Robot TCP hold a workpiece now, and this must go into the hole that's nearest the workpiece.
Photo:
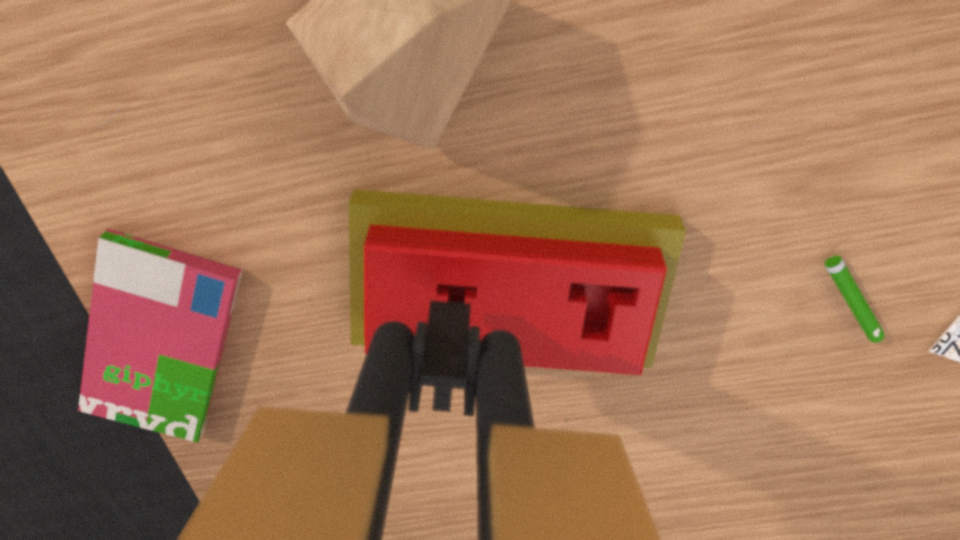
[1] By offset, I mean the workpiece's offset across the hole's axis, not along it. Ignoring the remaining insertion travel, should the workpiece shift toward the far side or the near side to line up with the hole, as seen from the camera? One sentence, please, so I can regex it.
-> It should shift toward the far side.
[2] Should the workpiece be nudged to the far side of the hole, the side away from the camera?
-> Yes
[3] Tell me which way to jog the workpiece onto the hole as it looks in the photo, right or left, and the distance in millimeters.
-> Right, 1 millimeter
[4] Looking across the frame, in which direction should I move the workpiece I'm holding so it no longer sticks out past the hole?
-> To the right.
